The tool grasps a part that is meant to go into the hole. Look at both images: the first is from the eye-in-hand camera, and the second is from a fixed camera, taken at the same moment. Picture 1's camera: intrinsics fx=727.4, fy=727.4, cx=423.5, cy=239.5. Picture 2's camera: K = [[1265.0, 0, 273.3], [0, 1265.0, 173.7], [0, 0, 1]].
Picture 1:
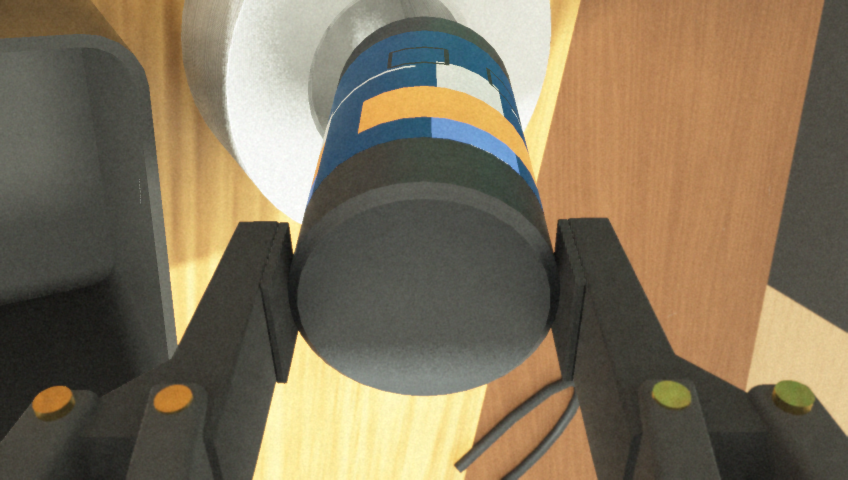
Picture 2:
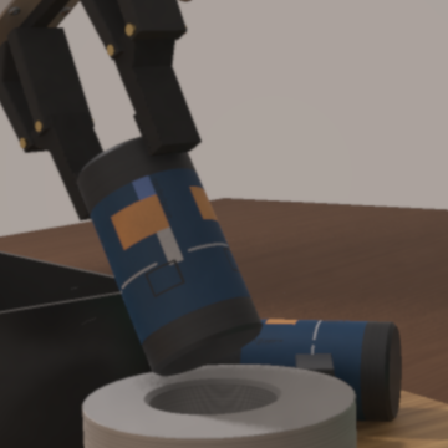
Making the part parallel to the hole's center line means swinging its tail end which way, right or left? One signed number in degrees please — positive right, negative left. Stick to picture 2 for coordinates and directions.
20
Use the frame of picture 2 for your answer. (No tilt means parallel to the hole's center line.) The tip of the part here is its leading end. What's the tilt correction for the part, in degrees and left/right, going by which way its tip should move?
20° left
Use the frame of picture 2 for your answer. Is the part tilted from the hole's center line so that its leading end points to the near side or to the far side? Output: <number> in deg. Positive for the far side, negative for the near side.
-24
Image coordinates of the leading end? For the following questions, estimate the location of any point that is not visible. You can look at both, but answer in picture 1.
[424, 101]
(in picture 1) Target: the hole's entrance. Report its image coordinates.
[395, 80]
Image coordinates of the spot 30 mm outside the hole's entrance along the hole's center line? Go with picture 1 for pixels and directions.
[451, 115]
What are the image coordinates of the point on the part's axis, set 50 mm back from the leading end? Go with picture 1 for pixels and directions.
[424, 192]
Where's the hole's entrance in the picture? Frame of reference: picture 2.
[213, 395]
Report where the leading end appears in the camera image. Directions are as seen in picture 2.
[210, 353]
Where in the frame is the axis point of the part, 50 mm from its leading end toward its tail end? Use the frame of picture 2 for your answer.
[163, 242]
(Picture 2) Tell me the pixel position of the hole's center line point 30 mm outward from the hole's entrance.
[210, 322]
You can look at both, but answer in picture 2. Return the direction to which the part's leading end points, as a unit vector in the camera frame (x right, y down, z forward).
[0.40, 0.87, -0.28]
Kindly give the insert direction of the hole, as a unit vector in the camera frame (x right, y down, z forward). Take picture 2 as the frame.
[0.03, 1.00, 0.09]
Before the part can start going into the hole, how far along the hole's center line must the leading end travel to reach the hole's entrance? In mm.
17.3 mm
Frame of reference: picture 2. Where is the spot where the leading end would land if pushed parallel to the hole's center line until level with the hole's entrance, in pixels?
[211, 395]
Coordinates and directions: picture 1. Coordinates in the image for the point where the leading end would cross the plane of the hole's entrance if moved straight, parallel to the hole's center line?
[393, 81]
